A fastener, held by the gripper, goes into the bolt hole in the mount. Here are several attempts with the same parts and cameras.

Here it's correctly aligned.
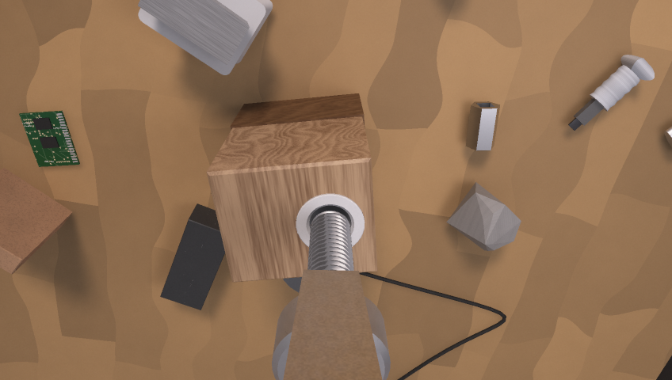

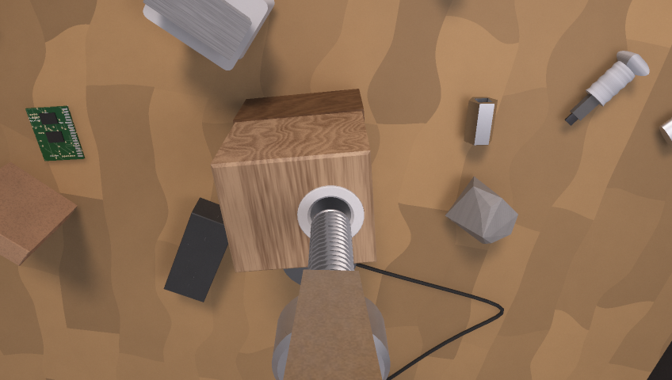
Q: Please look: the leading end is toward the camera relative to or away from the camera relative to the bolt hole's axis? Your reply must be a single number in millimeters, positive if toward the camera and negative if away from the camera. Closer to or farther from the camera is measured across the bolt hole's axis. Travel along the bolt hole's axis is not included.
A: 0.0

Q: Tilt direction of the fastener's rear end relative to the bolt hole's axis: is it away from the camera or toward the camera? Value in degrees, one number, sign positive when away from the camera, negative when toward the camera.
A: 0
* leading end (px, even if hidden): (330, 225)

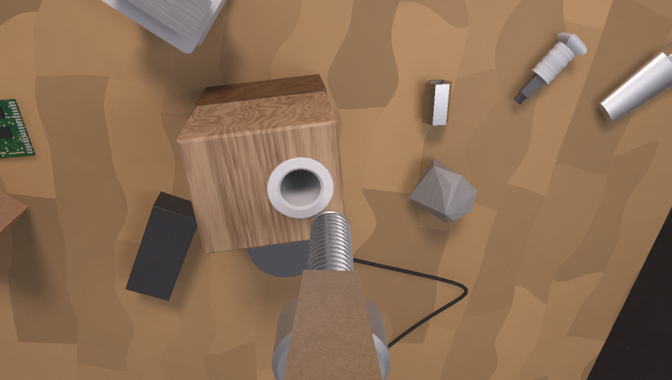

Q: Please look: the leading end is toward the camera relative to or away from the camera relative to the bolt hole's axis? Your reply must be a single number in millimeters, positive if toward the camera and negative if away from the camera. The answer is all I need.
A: -15.0

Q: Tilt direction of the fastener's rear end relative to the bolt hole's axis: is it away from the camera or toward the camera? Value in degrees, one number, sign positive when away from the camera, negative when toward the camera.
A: 1
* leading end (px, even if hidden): (330, 227)

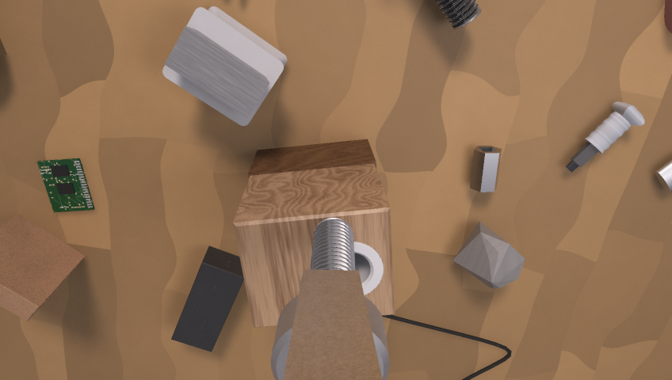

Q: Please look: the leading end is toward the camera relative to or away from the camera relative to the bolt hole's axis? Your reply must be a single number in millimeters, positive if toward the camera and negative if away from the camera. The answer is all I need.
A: 23.2

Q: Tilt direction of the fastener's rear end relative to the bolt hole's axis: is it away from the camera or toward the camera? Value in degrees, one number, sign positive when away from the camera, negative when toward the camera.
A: 0
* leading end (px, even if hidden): (333, 234)

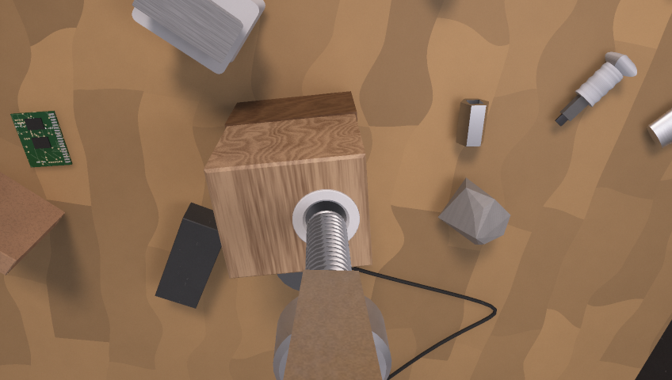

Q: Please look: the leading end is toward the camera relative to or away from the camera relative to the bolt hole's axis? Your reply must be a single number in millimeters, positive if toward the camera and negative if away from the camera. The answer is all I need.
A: 0.0

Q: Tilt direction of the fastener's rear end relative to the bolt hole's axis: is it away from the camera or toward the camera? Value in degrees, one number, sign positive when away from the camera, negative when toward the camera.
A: 0
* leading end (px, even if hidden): (326, 227)

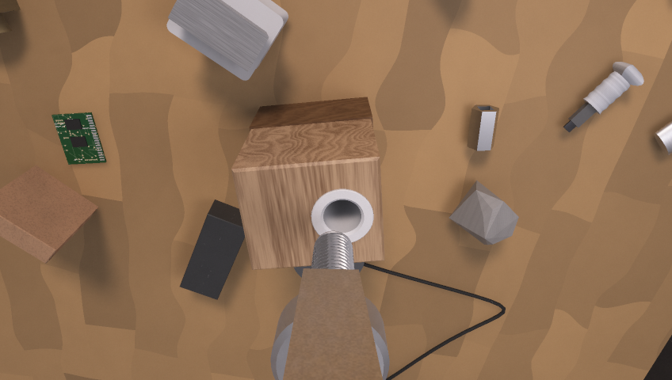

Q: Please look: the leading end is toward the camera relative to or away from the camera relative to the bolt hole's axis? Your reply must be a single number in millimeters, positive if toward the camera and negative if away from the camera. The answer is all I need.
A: -3.5

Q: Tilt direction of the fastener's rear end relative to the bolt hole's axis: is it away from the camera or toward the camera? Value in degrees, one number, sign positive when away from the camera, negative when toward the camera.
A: -9
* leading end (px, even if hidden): (333, 248)

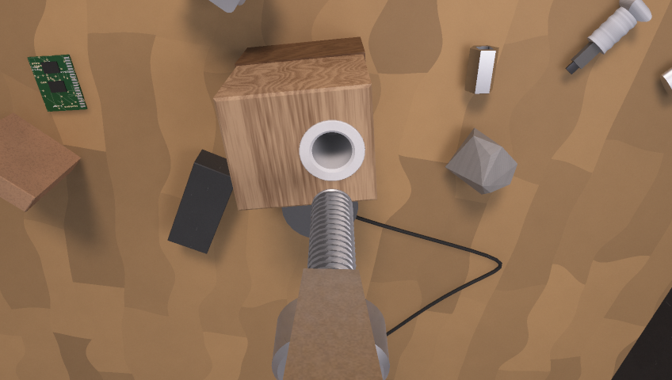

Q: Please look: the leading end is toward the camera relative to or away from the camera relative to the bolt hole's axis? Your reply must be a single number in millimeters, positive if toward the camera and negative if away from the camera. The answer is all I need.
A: -14.5

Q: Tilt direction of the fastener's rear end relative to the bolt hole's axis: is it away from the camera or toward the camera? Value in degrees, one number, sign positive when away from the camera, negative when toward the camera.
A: 7
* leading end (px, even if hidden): (332, 204)

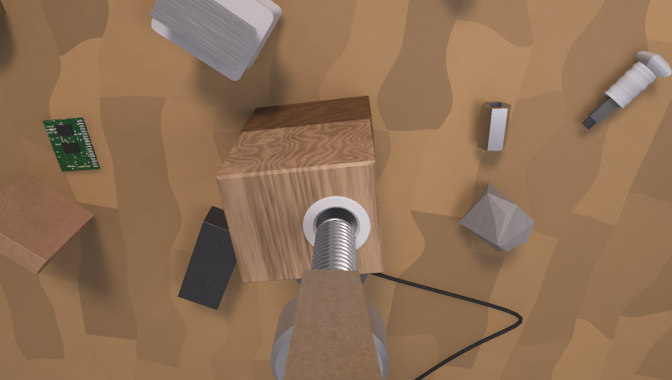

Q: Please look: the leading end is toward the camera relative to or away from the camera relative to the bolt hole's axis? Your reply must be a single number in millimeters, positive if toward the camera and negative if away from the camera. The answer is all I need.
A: -1.8

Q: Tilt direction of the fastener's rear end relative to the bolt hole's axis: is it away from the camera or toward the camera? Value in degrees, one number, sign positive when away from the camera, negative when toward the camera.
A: -3
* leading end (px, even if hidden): (335, 235)
